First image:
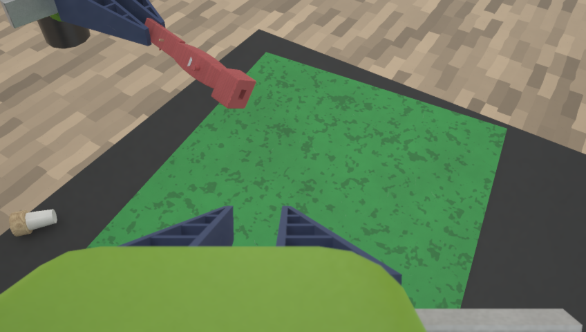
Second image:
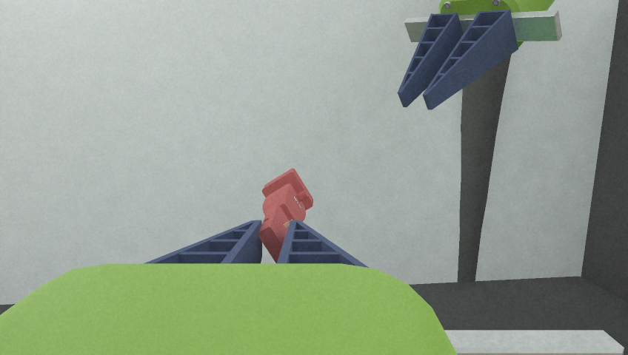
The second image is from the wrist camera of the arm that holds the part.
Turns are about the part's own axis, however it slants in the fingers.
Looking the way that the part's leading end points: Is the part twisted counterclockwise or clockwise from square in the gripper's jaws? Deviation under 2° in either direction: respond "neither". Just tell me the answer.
Counterclockwise

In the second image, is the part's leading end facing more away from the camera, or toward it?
Away

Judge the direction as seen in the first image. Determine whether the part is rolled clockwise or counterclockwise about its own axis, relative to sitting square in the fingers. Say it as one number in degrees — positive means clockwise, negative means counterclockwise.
32

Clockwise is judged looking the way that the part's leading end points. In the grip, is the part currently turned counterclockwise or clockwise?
Counterclockwise

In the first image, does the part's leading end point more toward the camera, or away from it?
Toward
